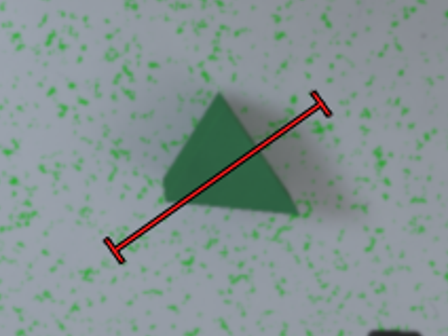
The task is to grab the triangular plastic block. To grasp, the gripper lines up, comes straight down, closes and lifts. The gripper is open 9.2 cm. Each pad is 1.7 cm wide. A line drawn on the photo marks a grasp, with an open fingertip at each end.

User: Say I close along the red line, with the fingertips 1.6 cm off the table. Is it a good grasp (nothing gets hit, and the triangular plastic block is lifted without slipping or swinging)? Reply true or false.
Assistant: true
